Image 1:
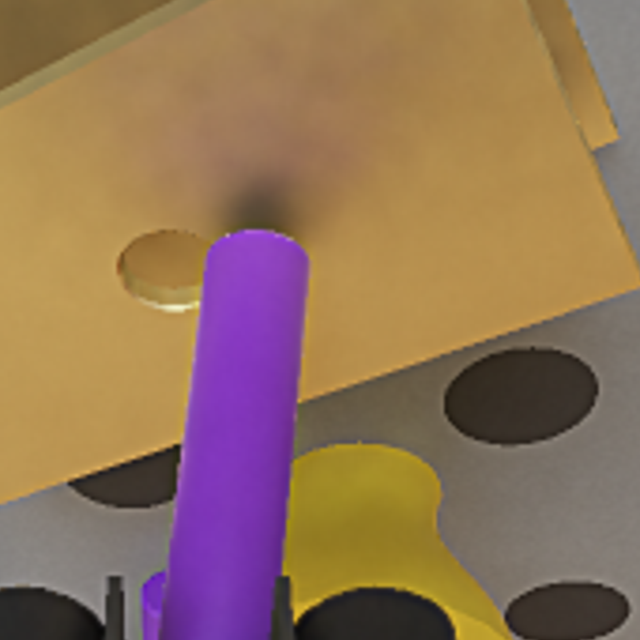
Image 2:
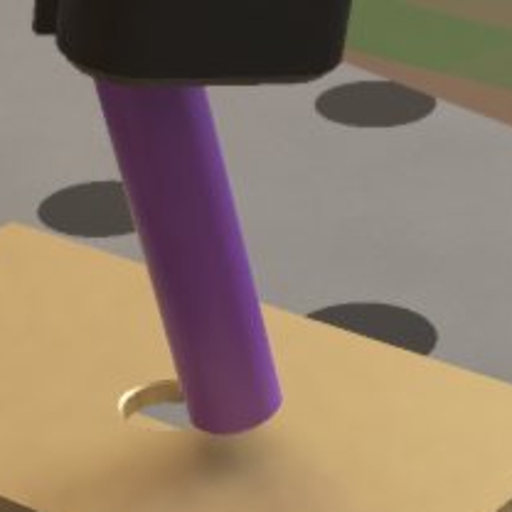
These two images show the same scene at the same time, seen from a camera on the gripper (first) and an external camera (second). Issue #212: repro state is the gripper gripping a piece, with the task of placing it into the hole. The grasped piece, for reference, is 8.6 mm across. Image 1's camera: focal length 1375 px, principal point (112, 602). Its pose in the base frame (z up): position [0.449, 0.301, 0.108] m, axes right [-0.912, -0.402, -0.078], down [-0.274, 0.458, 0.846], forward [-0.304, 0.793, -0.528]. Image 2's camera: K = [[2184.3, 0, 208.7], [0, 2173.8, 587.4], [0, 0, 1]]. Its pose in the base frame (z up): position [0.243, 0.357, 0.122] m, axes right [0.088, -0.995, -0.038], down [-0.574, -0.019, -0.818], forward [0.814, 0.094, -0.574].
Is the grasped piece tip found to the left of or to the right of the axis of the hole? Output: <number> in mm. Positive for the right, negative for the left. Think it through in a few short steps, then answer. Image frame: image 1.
Leading end at (258, 257), hole at (171, 271)
Gap along the axis ≈ 2.1 mm
Pushed straight in, it lands at (259, 239)
Its miss has a component of 86.0 px to the right
Scale that way ≈ 11.82 px/mm
Offset = 86.0 / 11.82 = 7.3 mm
=> 7.3

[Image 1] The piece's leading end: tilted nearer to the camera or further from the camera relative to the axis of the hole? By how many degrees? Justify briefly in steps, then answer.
If it were straight, the piece would be seen about 44° from end-on
It's seen about 54° from end-on
Its tail end leans 54 - 44 = 10° further from the camera, so its leading end points nearer to the camera
=> nearer, 10 degrees

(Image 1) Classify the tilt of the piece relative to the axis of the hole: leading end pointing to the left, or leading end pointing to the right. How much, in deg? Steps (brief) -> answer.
Leading end at (258, 257)
30 mm back along its center line: (221, 592)
If it were straight, that would be at (249, 558)
The difference has a component of 23.7 px to the left
At about 13.77 px/mm, that's 23.7 / 13.77 = 1.7 mm
Its tail end leans asin(1.7 / 30) = 3° that way, so its leading end points to the right
=> right, 3 degrees

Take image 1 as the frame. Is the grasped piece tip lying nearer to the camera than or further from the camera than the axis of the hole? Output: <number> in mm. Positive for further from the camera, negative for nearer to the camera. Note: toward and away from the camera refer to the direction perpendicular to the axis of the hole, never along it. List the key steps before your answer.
Image 1: leading end at (258, 257), hole at (171, 271)
Image 2: leading end at (237, 412), hole at (169, 404)
Let g be the gap along the axis, d the offset away from image 1's camera, and s the offset to the right in image 1
s ≈ 7.3 mm
In image 1 it looks -1.7 mm out along the axis: 0.7 g + 0.71 d - 0.03 s = -1.7
In image 2 it looks -1.1 mm out along the axis: 0.86 g - 0.15 d - 0.48 s = -1.1
Solving: g = 2.1 mm, d = -4.1 mm
=> -4.1
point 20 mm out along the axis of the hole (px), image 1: (157, 454)
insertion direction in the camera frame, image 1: [0.08, -0.85, 0.53]
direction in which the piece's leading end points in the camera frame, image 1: [0.13, -0.92, 0.36]
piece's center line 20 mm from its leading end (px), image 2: (184, 215)
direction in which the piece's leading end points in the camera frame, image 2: [0.23, 0.79, 0.57]
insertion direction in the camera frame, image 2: [0.04, 0.82, 0.57]
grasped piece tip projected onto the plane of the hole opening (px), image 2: (238, 432)

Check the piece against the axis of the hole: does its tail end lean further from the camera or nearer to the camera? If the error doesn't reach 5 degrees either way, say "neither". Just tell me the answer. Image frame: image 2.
neither

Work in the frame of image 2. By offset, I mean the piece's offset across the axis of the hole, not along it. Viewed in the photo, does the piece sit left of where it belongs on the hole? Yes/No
No

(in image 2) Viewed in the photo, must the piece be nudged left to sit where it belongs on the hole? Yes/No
Yes
